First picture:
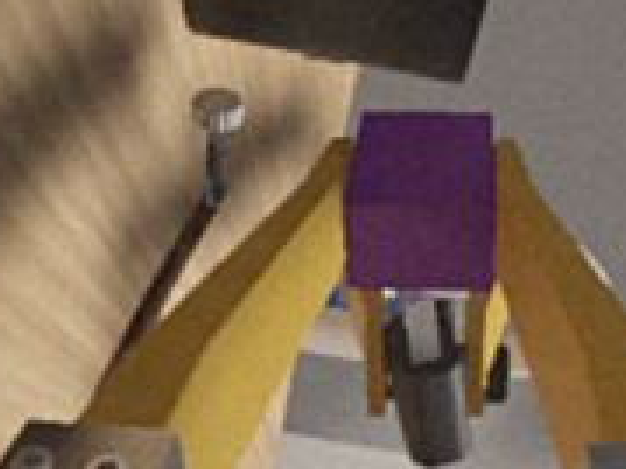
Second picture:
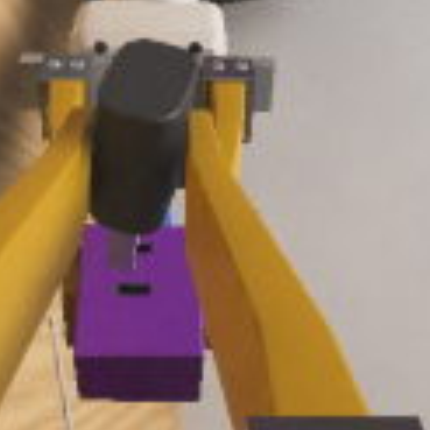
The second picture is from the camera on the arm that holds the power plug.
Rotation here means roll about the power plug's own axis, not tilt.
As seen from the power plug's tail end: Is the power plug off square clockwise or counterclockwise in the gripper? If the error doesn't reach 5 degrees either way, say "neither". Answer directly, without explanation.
clockwise
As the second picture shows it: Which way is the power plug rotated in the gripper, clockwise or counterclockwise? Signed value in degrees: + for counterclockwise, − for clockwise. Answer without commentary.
-14
